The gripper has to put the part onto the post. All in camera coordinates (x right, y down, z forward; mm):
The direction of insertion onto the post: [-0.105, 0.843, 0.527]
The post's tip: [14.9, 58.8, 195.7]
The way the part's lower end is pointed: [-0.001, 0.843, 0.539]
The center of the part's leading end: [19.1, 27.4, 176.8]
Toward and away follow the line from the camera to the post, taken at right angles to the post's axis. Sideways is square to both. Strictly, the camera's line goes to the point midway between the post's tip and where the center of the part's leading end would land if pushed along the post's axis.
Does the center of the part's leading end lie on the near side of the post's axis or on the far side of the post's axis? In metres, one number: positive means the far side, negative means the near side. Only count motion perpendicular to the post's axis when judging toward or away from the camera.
0.0006
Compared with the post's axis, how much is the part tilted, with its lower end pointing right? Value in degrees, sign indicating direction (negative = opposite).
6
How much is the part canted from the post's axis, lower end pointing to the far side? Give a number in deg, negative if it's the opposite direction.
2
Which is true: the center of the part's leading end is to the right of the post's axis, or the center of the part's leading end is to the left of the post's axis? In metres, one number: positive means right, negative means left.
0.0002
